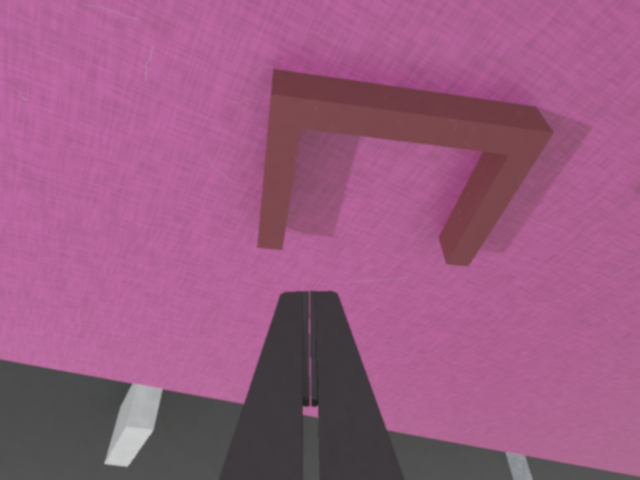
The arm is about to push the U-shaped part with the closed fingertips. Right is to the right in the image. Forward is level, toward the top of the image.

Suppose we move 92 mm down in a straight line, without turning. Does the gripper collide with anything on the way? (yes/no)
no
